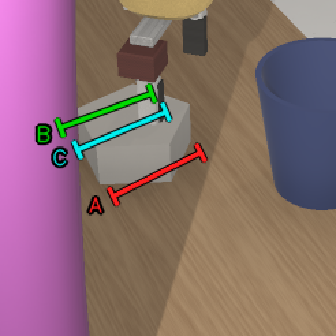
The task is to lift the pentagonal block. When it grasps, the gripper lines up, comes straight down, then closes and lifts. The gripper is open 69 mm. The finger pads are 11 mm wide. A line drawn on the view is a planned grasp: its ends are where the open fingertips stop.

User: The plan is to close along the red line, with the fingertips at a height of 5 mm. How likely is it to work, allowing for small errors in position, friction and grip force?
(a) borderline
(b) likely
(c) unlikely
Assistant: c
